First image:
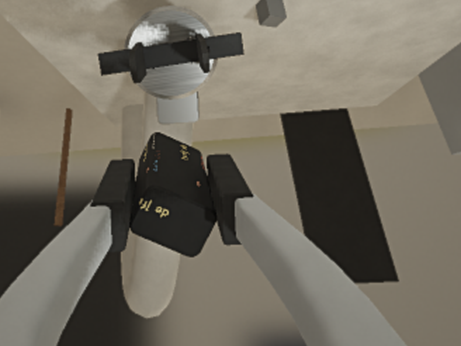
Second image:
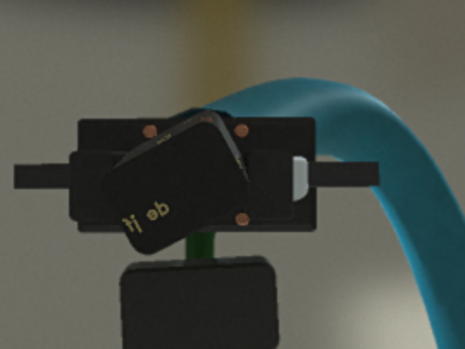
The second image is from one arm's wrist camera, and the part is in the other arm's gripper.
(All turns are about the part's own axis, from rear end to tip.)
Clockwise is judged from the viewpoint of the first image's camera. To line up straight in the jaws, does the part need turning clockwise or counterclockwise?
Counterclockwise
